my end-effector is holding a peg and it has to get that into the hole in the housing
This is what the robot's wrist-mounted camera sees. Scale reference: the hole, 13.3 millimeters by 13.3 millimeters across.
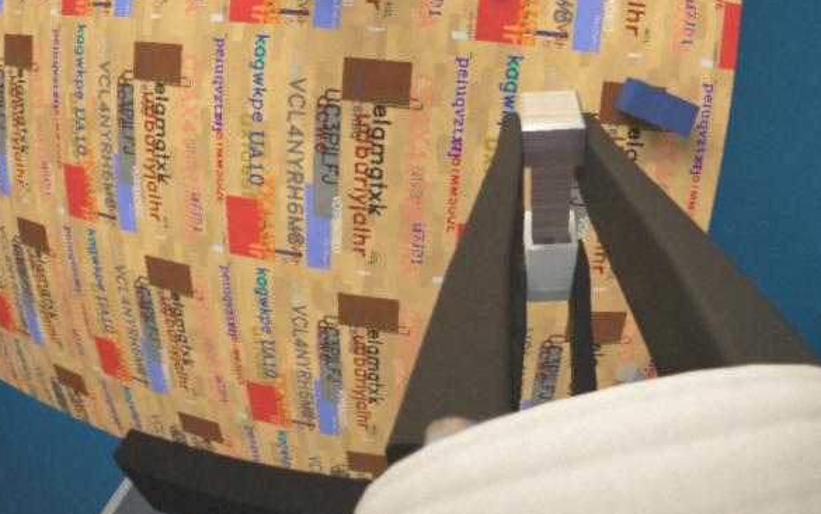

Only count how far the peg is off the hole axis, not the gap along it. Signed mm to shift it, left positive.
-0.8 mm
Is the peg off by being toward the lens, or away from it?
Toward the lens, 3.2 mm.
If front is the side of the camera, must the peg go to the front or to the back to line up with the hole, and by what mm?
To the back, 3.2 mm.
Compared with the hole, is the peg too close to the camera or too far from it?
Too close
